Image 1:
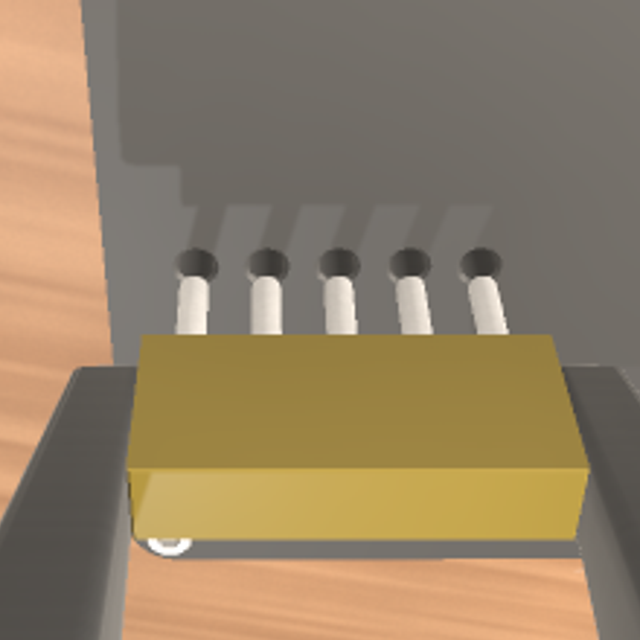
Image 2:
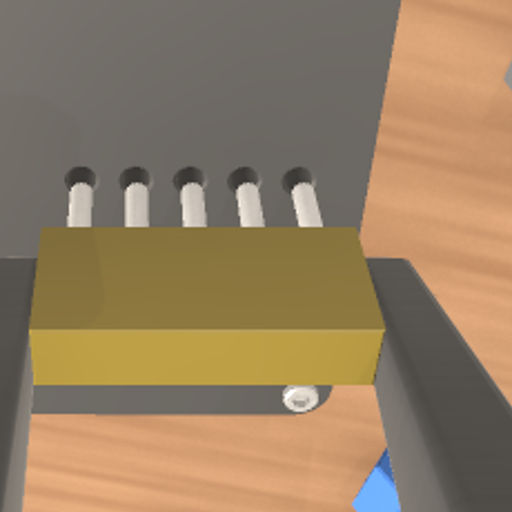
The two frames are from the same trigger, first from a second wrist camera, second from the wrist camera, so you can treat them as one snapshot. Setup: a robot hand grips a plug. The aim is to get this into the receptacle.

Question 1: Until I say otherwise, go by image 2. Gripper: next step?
It's lined up and straight, so slide it straight in.
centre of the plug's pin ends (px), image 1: (338, 287)
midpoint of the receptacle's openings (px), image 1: (337, 266)
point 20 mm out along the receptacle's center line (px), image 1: (347, 375)
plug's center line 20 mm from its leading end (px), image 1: (347, 401)
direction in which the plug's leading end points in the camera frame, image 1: [0.00, -0.64, 0.77]
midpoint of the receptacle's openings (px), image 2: (190, 180)
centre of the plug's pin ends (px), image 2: (192, 192)
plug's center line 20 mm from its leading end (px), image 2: (199, 278)
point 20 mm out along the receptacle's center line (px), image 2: (196, 264)
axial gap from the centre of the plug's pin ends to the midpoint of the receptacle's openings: 3.6 mm
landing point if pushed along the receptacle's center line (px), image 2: (191, 178)
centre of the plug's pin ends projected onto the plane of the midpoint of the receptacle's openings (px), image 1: (336, 269)
